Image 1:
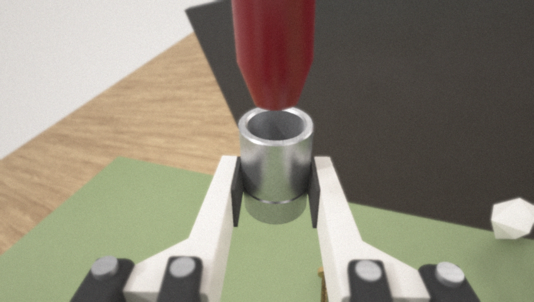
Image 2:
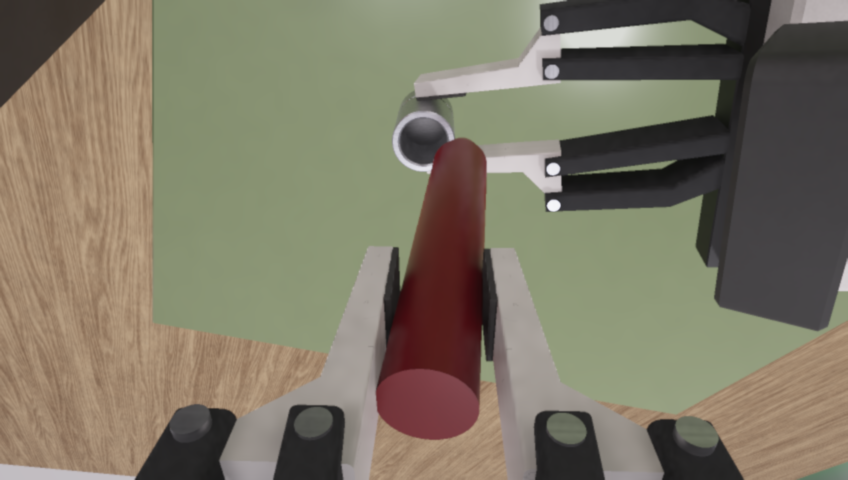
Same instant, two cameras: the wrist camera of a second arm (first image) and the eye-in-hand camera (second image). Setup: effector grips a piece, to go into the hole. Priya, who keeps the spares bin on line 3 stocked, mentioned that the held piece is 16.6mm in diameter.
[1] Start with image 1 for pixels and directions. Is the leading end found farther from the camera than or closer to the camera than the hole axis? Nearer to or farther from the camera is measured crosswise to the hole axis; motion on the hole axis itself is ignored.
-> closer

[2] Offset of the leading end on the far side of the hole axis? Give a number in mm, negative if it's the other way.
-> -13.0

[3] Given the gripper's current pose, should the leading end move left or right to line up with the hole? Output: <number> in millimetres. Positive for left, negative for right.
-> 0.0

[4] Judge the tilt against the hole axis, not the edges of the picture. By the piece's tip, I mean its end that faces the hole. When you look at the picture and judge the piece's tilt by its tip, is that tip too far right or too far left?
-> The tip is too far right.

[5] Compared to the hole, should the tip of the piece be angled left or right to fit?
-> Left.

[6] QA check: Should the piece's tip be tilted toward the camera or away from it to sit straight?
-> The tip should be tilted 5° away from the camera.

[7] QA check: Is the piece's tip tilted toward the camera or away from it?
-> The tip is tilted 5° toward the camera.
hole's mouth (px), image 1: [276, 122]
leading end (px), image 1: [276, 101]
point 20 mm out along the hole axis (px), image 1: [276, 56]
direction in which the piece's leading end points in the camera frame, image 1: [0.04, 0.85, 0.53]
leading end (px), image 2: [461, 152]
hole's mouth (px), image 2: [423, 142]
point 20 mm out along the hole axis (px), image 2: [421, 163]
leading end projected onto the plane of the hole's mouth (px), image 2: [460, 138]
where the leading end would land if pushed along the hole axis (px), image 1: [275, 149]

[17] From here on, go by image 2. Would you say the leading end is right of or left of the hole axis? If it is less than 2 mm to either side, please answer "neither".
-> right

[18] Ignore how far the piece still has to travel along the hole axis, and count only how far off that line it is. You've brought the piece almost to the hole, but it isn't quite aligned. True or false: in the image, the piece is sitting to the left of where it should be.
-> False
